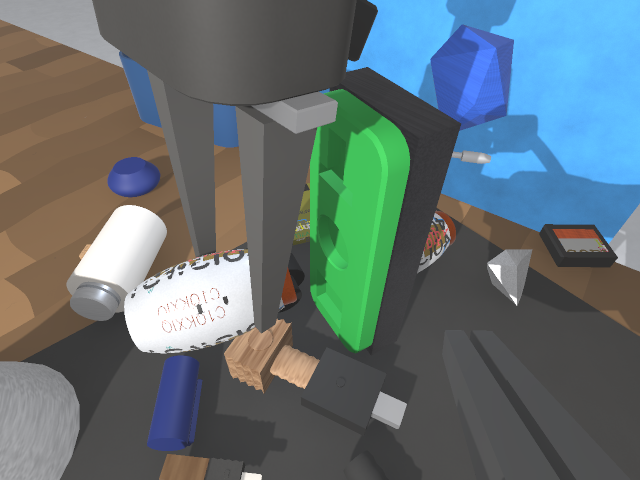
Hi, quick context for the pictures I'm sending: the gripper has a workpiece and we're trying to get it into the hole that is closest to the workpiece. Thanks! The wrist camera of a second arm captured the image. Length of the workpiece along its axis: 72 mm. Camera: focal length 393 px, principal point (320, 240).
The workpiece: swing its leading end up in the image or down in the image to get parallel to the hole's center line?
Up
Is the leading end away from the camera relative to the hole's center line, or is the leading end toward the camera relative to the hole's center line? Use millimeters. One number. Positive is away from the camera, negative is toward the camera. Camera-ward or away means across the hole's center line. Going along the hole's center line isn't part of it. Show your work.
Leading end at (289, 274), hole at (331, 243)
Gap along the axis ≈ 24.3 mm
Pushed straight in, it lands at (331, 255)
Its miss has a component of 4.7 px away from the camera
Scale that way ≈ 0.78 px/mm
Offset = 4.7 / 0.78 = 6.0 mm
=> 6.0
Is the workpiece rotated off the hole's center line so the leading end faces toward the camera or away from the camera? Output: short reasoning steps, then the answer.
If it were straight, the workpiece would be seen about 74° from end-on
It's seen about 88° from end-on
Its rear end leans 88 - 74 = 14° away from the camera, so its leading end points toward the camera
=> Toward
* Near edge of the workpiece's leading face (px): (289, 273)
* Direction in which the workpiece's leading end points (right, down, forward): [0.95, -0.29, 0.13]
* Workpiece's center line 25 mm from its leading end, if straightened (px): (240, 295)
